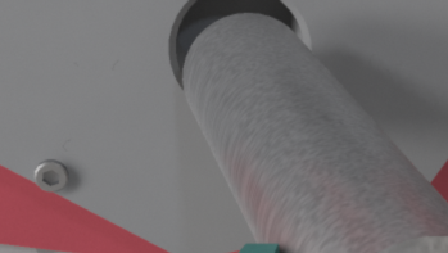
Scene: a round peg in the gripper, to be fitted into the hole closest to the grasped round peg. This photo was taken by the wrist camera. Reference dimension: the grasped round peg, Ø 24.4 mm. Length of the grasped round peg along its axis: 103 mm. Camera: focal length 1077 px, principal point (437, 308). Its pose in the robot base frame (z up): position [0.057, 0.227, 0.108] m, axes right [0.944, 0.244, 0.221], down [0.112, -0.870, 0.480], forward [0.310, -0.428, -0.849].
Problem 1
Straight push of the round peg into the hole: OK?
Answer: Not yet. Swing the round peg's rear end 7° left, pivoting on its tip. Move the round peg 1 mm to the near side. Then slide it straight in.
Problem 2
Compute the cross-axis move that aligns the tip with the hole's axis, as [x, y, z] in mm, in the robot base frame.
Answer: [-0.4, 1.3, 0.0]
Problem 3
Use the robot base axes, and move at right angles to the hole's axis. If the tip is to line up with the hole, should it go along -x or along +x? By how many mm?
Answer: 0 mm
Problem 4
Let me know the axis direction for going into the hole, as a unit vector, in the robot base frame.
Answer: [0.00, 0.00, -1.00]
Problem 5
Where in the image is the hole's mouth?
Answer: (241, 52)
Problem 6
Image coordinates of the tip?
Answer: (246, 74)
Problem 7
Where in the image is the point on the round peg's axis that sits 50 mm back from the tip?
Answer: (311, 170)
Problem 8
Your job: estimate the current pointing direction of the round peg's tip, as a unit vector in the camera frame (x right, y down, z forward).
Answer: [-0.34, -0.47, 0.81]
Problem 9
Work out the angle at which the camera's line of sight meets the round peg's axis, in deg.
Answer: 20°
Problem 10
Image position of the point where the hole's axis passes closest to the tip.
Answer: (245, 67)
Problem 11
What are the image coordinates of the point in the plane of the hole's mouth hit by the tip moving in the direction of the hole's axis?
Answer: (242, 58)
